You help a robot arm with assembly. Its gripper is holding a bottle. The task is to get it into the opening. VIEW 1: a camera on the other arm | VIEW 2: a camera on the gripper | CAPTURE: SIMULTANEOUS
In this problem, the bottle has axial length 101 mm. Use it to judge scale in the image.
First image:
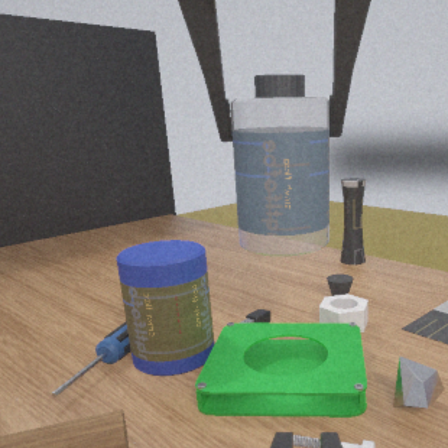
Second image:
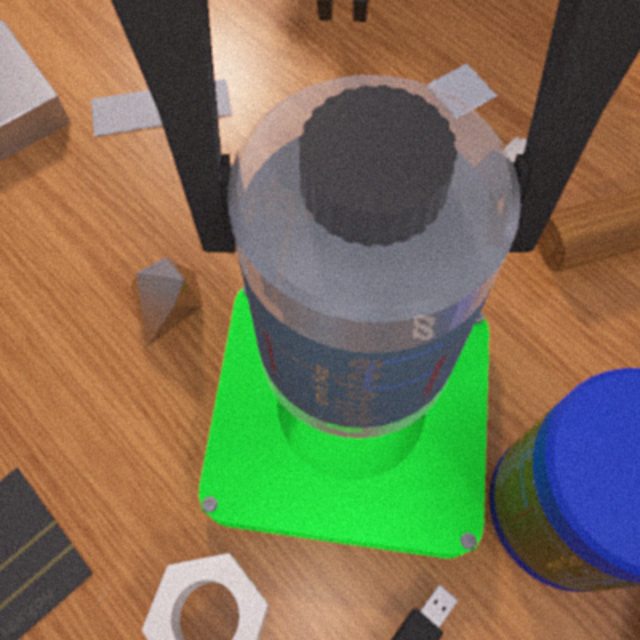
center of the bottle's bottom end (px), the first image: (284, 243)
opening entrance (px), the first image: (285, 353)
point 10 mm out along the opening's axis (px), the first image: (285, 340)
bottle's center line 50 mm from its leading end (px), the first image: (282, 165)
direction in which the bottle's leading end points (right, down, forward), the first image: [0.01, 0.94, 0.35]
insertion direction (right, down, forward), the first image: [0.03, 0.95, 0.32]
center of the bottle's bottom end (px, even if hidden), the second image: (355, 344)
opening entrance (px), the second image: (351, 403)
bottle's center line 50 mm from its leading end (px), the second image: (363, 270)
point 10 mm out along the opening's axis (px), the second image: (352, 396)
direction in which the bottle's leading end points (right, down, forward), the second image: [0.02, 0.46, 0.89]
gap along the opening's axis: 78.9 mm
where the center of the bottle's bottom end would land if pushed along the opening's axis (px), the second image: (346, 410)
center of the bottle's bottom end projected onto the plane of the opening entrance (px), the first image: (288, 351)
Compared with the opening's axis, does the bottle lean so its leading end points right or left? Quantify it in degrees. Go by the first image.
left, 0.5°
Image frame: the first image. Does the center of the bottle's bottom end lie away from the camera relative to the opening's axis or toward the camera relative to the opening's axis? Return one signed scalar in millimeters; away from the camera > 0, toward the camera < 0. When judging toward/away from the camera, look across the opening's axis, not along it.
2.9
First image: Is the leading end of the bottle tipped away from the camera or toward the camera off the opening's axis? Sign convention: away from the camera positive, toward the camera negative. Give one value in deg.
1.4
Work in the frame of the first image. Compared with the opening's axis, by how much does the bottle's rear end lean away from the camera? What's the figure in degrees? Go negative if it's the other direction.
-1.4
